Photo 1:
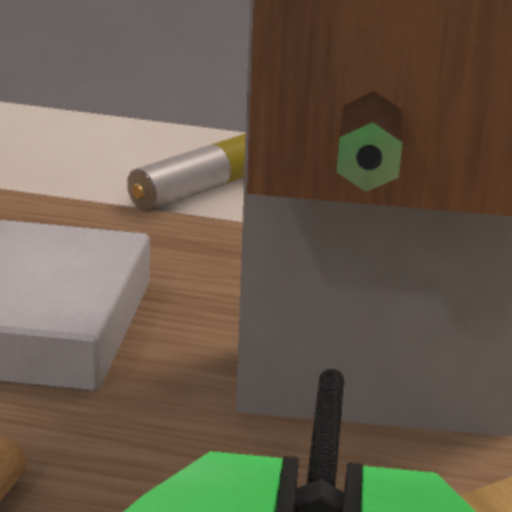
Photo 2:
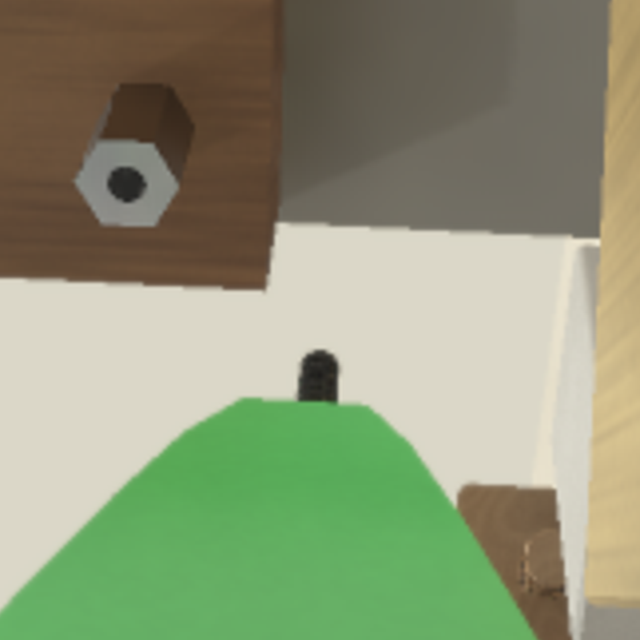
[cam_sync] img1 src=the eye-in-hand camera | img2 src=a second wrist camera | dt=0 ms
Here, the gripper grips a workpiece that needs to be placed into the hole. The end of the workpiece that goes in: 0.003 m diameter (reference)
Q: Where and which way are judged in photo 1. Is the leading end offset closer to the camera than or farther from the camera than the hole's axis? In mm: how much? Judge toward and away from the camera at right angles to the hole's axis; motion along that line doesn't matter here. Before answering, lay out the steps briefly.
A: Photo 1: leading end at [331, 378], hole at [369, 157]
Photo 2: leading end at [319, 365], hole at [126, 184]
Let g be the gap along the axis, d the offset away from photo 1's camera, and s the offset to the right in photo 1
s ≈ -2.4 mm
In photo 1 it looks 25.1 mm out along the axis: 0.33 g + 0.94 d + 0.02 s = 25.1
In photo 2 it looks 8.1 mm out along the axis: 0.43 g - 0.28 d - 0.85 s = 8.1
Solving: g = 25.7 mm, d = 17.7 mm
=> Farther, 17.7 mm
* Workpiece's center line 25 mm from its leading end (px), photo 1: [318, 507]
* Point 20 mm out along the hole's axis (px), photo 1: [365, 219]
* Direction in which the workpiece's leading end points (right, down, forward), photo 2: [0.06, -0.55, 0.83]
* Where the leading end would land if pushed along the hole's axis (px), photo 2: [333, 218]
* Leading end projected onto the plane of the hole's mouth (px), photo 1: [340, 283]
